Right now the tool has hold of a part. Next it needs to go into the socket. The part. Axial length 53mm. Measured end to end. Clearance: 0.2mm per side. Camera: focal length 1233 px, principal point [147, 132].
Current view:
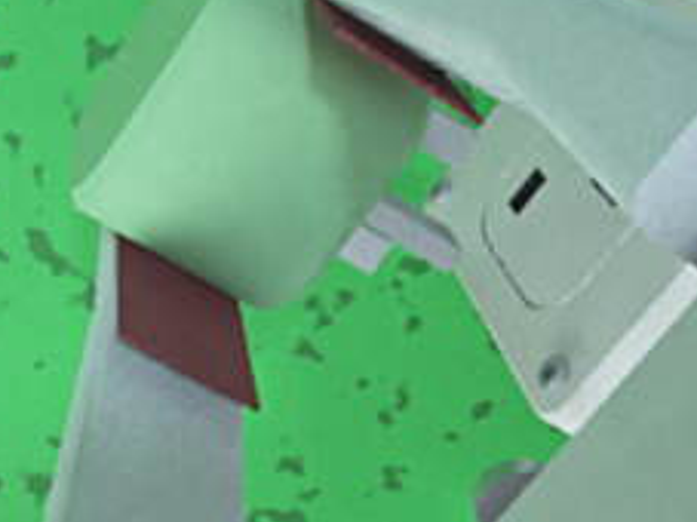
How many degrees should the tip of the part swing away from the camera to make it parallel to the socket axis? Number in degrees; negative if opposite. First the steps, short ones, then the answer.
If it were straight, the part would be seen about 64° from end-on
It's seen about 64° from end-on
Its tail end leans 64 - 64 = 0°
Answer: 0
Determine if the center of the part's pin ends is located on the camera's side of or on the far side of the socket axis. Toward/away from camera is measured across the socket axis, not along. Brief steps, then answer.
Tip at [437, 228], socket at [594, 159]
Gap along the axis ≈ 11.4 mm
Pushed straight in, it lands at [495, 264]
Its miss has a component of 22.9 px away from the camera
Scale that way ≈ 3.4 px/mm
Offset = 22.9 / 3.4 = 6.7 mm
Answer: Far side
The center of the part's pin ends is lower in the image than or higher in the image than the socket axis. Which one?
Lower
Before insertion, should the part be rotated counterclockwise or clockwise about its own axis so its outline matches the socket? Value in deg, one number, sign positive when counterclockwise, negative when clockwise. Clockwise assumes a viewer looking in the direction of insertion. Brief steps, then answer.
Across its tip, its midline runs from [382, 298] to [495, 156]
Matched to the socket, that would run from [382, 298] to [495, 156]
So it's rolled about 0°
Answer: 0
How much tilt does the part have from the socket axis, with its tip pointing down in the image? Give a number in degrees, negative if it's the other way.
0
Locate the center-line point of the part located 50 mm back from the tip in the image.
[163, 62]
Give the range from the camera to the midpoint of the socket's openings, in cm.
19.4 cm
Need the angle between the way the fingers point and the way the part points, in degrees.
90°
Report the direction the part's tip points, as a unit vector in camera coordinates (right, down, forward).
[0.84, 0.50, 0.22]
